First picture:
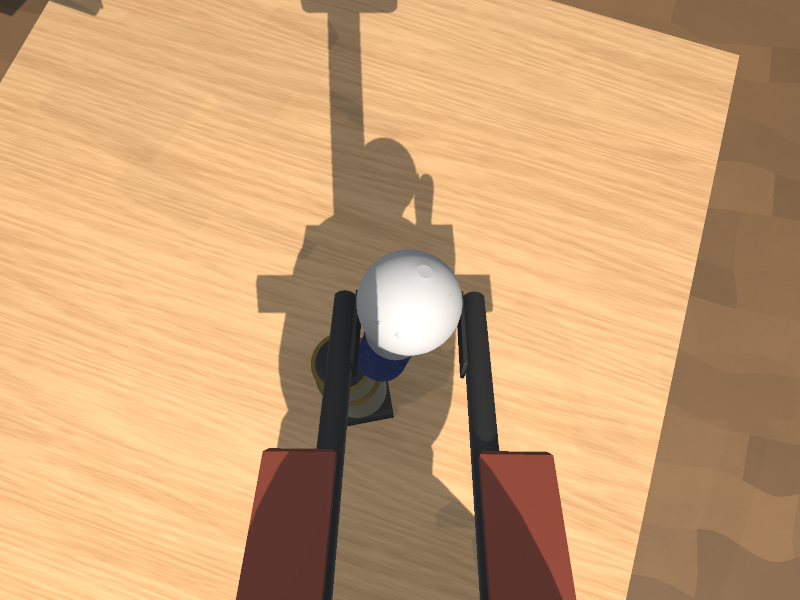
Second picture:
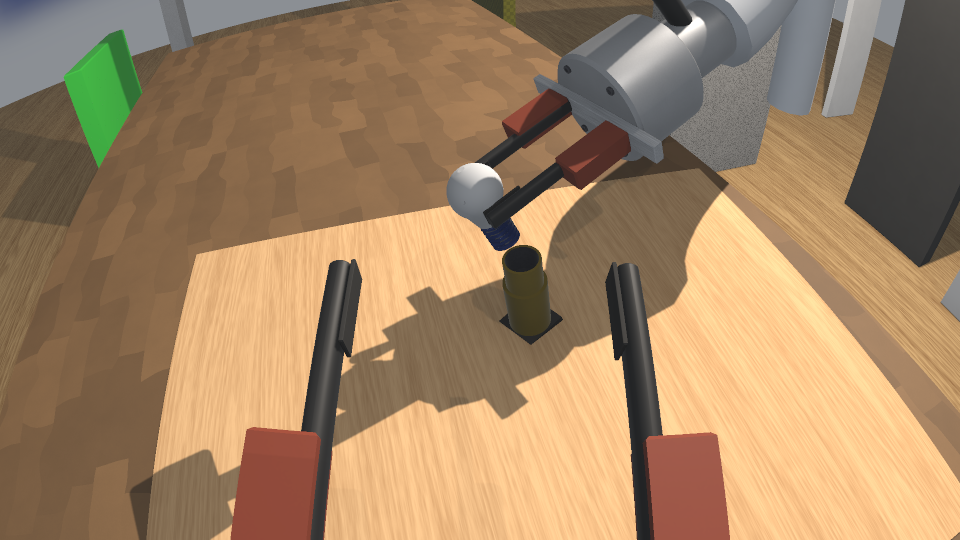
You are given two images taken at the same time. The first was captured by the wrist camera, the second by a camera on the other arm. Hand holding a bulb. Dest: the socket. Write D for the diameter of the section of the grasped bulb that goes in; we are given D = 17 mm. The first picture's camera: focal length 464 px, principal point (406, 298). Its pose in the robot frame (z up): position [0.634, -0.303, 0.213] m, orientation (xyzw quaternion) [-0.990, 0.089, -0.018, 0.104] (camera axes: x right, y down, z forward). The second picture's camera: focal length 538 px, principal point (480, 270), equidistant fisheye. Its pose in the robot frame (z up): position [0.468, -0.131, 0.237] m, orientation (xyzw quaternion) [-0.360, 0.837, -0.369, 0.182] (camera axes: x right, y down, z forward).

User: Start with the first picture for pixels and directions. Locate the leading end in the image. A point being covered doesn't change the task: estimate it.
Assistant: (380, 359)
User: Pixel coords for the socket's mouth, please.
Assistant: (341, 361)
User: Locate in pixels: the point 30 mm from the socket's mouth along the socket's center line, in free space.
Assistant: (326, 337)
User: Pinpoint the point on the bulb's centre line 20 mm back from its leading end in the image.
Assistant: (395, 330)
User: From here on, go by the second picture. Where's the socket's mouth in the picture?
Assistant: (521, 259)
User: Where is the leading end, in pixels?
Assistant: (506, 240)
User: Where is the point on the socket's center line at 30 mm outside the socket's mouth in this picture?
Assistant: (515, 217)
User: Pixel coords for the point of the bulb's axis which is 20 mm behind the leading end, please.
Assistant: (489, 213)
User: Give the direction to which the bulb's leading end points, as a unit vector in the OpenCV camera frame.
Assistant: [0.48, 0.67, 0.57]
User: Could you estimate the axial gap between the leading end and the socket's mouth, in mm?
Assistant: 3.8
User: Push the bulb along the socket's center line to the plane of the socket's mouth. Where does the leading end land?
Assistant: (507, 245)
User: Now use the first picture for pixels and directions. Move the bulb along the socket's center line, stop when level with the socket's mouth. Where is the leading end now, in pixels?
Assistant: (381, 362)
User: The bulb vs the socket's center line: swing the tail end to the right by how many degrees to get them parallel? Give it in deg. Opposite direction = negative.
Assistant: -16.1
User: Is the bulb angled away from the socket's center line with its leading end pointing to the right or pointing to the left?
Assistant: left
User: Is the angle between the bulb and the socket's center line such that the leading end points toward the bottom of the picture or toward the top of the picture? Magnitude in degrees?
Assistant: 13.0 degrees down
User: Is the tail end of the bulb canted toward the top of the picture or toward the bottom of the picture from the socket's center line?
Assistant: up
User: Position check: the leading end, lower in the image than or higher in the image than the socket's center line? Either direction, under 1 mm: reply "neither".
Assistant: neither
